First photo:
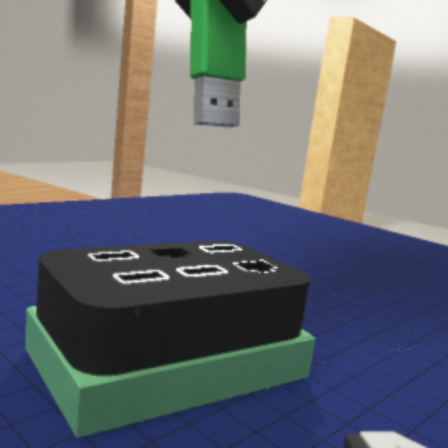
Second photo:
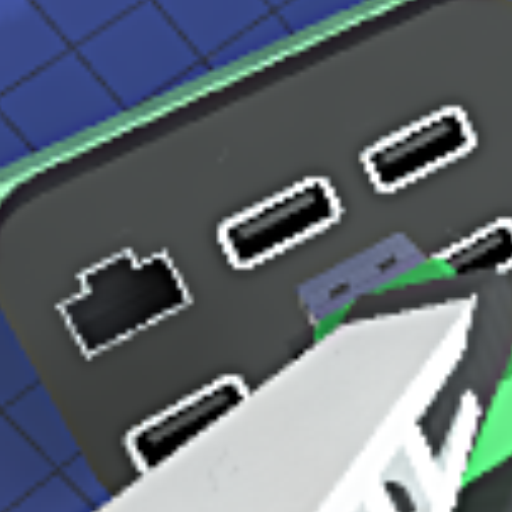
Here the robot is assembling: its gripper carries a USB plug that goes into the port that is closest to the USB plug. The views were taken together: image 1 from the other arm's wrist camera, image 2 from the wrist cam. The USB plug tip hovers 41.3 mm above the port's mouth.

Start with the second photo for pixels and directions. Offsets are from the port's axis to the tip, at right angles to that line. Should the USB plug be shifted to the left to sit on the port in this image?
Yes
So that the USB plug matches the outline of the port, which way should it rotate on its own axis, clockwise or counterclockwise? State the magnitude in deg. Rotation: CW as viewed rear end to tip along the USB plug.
counterclockwise, 1°
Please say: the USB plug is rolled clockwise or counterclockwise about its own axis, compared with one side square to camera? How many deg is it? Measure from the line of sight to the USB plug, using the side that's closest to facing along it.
clockwise, 11°
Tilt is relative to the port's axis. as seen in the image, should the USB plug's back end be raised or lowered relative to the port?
it should be raised.
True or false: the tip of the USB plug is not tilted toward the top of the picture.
False
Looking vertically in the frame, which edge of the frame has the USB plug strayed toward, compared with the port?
The top edge
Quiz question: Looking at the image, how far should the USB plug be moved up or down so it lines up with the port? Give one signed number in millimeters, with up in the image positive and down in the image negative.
-2 mm
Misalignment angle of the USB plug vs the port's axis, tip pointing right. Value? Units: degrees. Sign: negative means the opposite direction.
-4
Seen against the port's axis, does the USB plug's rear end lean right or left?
right
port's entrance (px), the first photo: [202, 270]
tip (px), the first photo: [216, 125]
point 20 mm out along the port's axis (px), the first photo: [210, 202]
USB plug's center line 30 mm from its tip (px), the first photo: [219, 9]
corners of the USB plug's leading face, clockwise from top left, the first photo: [193, 124], [202, 123], [239, 126], [230, 127]
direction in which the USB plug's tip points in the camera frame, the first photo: [-0.02, 1.00, 0.08]
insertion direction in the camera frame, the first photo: [-0.10, 0.97, 0.23]
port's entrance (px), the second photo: [280, 222]
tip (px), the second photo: [356, 274]
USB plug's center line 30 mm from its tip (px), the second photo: [446, 389]
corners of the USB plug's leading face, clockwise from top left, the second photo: [294, 287], [401, 230], [415, 263], [309, 321]
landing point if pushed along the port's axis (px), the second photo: [290, 209]
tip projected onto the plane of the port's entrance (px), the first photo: [199, 272]
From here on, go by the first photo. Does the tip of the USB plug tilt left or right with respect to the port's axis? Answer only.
right
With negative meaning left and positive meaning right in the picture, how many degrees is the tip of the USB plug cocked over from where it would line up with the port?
6°
